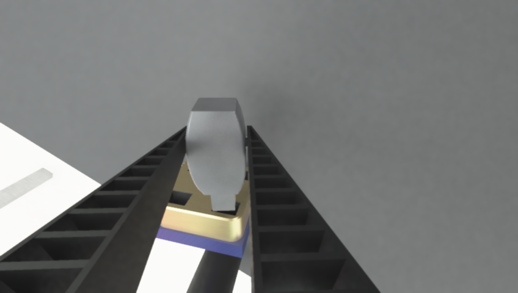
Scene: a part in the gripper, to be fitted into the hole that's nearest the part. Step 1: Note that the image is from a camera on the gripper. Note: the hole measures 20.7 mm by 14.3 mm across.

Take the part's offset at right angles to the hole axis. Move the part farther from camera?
Yes
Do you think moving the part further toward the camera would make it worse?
Yes
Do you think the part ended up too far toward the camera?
Yes
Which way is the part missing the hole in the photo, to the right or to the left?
It's missing it to the left.
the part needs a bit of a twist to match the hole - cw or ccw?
cw
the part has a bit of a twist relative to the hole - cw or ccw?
ccw
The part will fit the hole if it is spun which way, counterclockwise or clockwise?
clockwise
